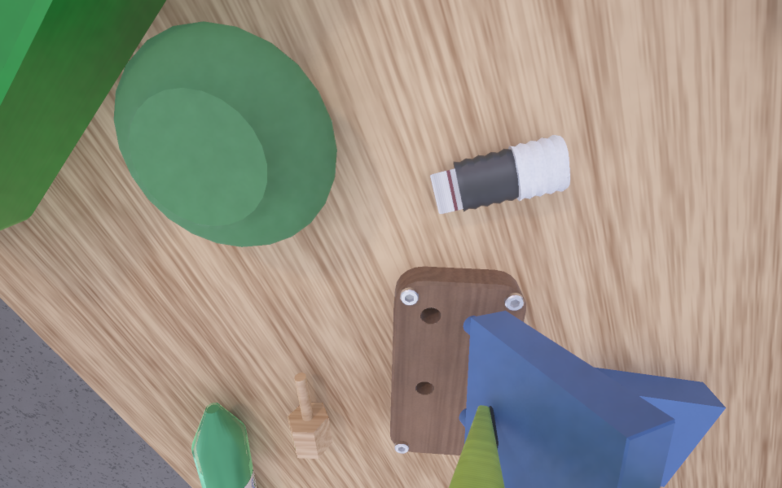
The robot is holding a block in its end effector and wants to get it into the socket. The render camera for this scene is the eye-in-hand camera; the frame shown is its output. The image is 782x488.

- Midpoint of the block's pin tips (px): (467, 370)
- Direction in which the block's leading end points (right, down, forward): [-0.35, -0.24, 0.90]
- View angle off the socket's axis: 43 deg
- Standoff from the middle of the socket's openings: 10 mm
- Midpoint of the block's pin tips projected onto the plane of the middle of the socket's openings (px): (464, 349)
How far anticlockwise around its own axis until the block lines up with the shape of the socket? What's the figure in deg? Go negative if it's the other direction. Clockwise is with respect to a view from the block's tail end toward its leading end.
0
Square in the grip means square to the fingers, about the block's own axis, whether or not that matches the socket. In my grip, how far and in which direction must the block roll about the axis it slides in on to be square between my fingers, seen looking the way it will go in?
4° clockwise
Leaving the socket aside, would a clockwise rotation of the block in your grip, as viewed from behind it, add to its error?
No
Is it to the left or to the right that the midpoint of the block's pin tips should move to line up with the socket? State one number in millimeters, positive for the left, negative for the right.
14
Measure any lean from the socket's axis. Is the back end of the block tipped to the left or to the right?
right
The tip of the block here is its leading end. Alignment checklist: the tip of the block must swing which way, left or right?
right
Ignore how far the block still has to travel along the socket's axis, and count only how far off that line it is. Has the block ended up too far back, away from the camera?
No
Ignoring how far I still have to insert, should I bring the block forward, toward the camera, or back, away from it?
I should bring it back.
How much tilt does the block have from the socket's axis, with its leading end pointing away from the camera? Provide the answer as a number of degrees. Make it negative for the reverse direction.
8
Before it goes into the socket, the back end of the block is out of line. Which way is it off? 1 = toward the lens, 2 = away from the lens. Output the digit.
1
